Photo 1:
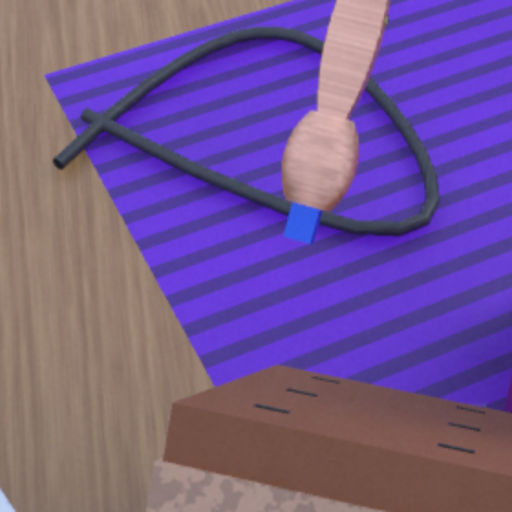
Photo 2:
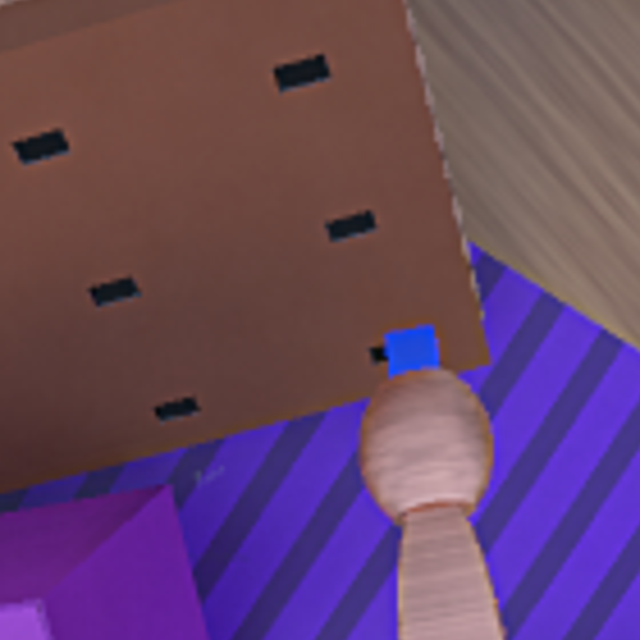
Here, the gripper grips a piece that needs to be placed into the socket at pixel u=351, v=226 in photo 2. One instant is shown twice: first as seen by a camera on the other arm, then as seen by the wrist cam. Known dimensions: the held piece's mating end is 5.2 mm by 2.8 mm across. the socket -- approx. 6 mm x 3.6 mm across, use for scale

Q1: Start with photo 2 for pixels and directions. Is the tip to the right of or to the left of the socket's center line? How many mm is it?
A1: right, 3.7 mm
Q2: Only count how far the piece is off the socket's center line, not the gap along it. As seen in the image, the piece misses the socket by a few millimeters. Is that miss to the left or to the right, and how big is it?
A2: To the right, 3.7 mm
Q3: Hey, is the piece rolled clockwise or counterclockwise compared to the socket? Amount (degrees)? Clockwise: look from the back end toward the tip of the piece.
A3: Can't tell exactly from this view: somewhere between 11 degrees clockwise and 26 degrees counterclockwise. A closer look or another angle would help.
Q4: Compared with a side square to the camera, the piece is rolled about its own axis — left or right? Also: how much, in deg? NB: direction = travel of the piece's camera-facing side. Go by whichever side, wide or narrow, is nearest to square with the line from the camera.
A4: Hard to tell from this view: probably between 22 degrees left and 15 degrees right. A closer look or another angle would help.
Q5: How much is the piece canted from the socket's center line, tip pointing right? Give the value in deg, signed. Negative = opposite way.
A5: +5
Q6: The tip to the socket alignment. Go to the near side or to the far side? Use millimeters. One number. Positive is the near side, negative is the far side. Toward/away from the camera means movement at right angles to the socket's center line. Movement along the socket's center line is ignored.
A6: -10.1
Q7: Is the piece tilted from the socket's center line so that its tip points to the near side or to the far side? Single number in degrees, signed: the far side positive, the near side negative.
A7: 0
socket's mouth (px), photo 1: (302, 392)
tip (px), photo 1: (298, 240)
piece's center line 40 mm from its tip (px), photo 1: (358, 23)
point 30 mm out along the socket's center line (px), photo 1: (330, 240)
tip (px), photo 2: (410, 337)
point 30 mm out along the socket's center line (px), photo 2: (394, 407)
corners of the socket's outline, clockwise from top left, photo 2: (325, 223), (370, 211), (376, 229), (332, 242)
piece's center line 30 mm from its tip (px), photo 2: (443, 574)
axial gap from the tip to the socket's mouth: 29.0 mm
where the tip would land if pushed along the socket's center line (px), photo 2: (365, 163)
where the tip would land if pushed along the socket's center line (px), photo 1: (270, 393)
